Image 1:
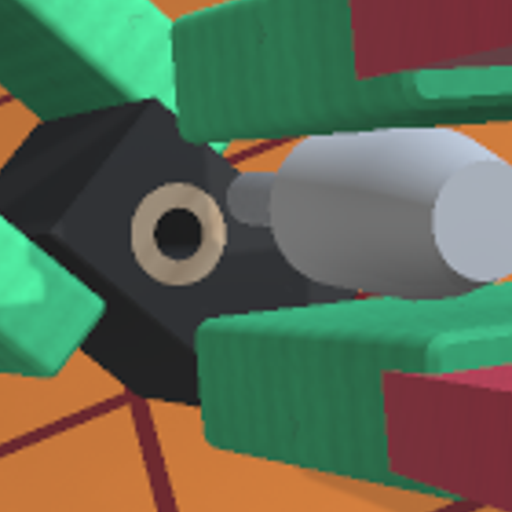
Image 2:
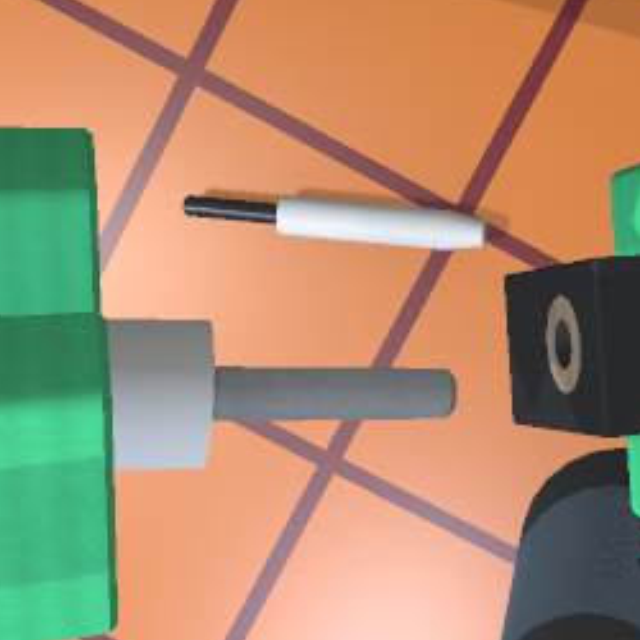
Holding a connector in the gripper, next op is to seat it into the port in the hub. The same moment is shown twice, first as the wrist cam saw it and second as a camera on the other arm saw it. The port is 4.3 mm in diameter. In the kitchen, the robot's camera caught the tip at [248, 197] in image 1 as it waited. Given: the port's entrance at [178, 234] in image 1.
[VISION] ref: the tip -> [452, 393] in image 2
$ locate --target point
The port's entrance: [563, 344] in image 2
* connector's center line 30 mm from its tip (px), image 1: [421, 214]
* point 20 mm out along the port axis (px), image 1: [286, 229]
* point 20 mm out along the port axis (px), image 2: [311, 364]
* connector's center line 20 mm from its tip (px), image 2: [175, 394]
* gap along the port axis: 9.5 mm
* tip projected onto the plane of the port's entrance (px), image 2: [566, 382]
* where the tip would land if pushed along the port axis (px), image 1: [199, 201]
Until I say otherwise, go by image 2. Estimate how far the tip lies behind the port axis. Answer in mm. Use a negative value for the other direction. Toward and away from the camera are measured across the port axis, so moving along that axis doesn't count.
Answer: -0.1
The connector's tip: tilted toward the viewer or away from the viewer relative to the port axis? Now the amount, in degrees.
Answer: away, 1 deg
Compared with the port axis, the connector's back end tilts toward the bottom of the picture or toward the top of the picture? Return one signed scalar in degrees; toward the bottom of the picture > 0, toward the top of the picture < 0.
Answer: -5
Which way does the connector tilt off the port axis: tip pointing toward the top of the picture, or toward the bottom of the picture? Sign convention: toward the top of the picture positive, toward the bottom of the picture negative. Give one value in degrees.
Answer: -5
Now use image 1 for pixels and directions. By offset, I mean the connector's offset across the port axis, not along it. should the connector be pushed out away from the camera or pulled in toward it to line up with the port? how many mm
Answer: pulled in toward the camera, 2.0 mm
